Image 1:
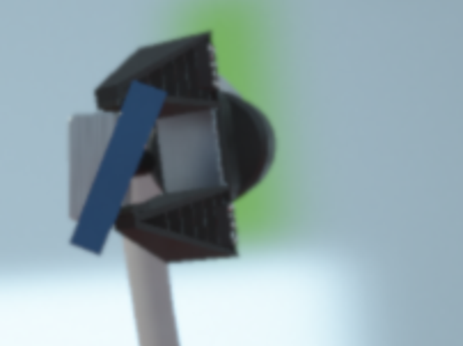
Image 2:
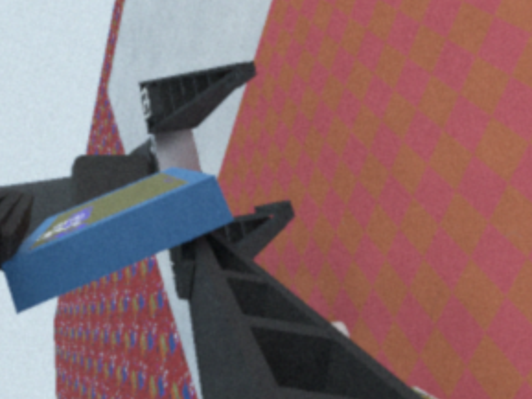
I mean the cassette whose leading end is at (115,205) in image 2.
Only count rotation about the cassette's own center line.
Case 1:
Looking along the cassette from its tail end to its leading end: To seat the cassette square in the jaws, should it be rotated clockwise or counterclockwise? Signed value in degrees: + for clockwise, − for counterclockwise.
30

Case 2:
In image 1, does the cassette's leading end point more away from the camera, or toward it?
toward
